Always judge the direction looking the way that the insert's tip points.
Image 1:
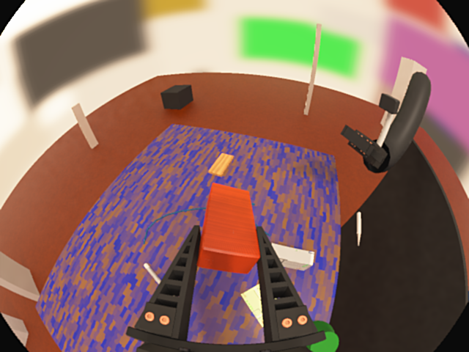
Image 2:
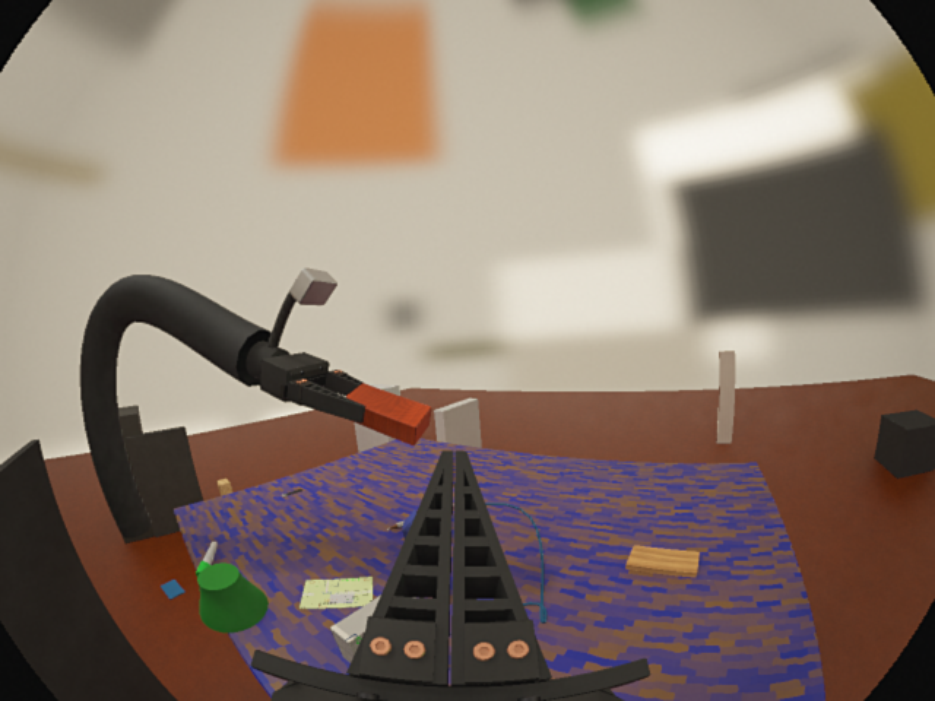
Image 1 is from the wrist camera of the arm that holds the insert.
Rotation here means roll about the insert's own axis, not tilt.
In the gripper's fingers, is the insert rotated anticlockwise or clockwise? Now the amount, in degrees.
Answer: 15° clockwise
